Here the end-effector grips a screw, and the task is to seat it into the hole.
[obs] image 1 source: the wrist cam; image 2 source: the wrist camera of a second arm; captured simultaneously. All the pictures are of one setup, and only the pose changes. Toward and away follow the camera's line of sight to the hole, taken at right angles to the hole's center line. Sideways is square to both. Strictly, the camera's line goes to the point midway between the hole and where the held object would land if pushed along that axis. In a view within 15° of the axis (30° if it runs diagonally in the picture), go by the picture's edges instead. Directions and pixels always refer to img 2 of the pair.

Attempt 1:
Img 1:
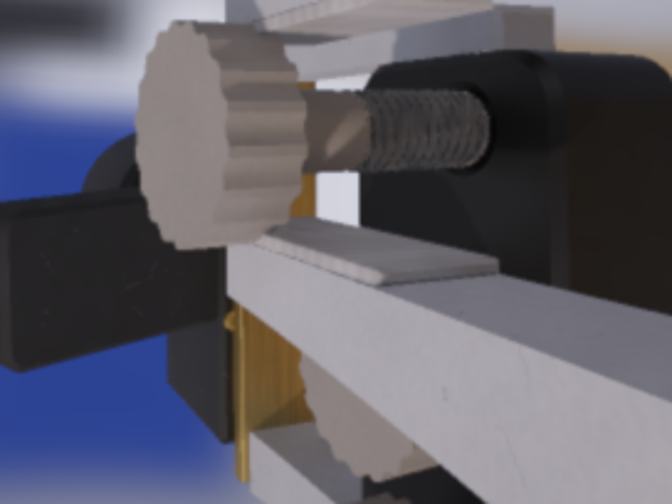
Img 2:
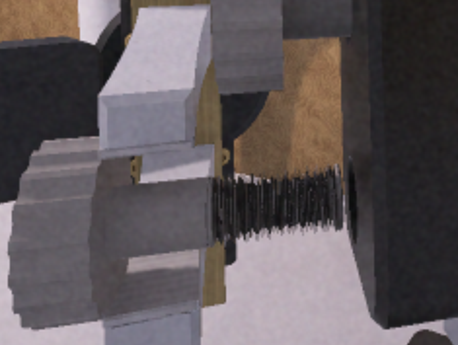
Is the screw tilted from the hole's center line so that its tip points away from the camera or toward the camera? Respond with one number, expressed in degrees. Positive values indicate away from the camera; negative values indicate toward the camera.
0
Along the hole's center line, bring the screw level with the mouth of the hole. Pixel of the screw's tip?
(351, 195)

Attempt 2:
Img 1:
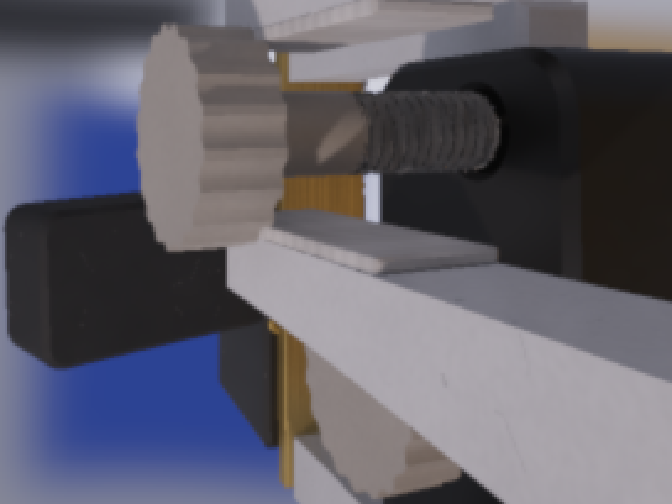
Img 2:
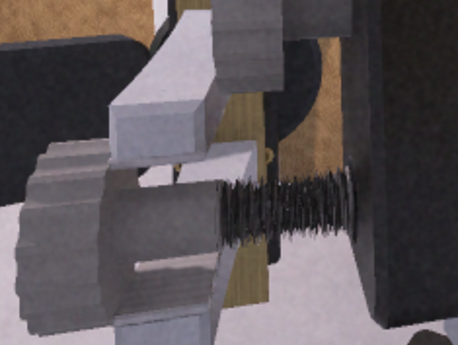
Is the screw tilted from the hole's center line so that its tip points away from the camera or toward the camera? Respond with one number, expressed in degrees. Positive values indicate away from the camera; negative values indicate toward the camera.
0
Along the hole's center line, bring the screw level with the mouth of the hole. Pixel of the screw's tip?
(352, 199)
